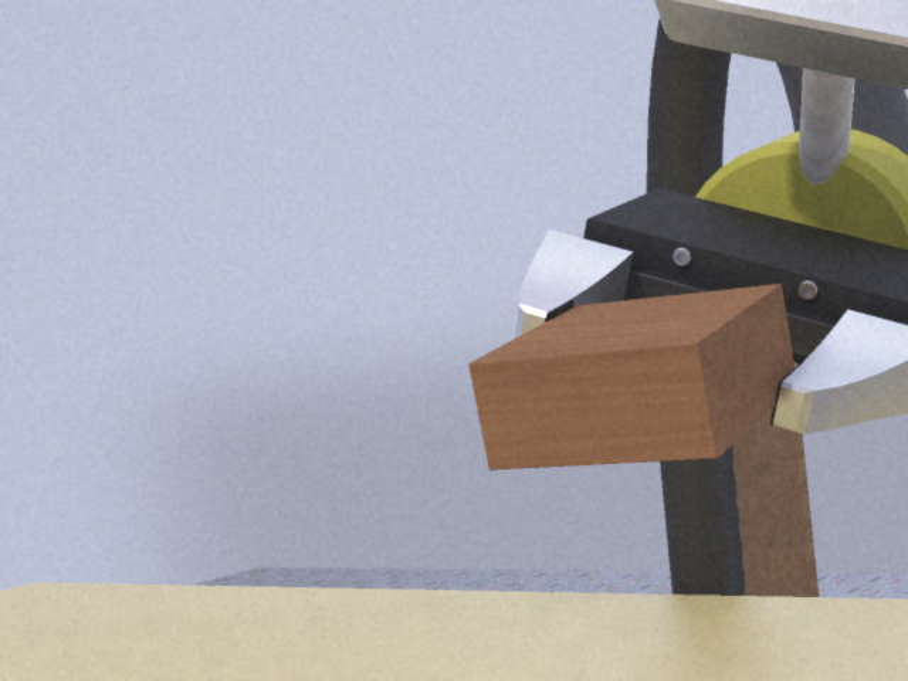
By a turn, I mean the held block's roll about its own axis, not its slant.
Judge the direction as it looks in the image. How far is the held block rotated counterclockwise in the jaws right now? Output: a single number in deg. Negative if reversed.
+21

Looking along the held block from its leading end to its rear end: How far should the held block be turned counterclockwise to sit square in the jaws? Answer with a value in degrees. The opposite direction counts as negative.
-21

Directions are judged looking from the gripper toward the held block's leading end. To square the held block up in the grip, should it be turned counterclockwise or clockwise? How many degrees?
21° counterclockwise

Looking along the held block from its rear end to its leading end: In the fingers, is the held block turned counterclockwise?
no
